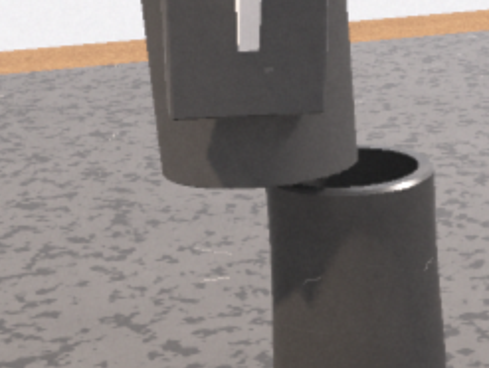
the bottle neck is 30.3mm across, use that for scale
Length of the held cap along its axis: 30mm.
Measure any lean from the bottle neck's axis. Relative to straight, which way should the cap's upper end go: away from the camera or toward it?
Its upper end should go toward the camera.
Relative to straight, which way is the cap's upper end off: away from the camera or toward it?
Its upper end is off away from the camera.
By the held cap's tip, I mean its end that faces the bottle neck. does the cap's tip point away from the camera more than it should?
no
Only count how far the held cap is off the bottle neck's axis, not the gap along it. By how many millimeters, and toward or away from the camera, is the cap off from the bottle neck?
2.0 mm toward the camera.
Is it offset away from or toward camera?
Toward
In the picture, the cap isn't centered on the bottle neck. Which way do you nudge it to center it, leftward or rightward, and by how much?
Rightward, 15.5 mm
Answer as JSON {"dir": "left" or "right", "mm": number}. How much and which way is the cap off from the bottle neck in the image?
{"dir": "left", "mm": 15.5}
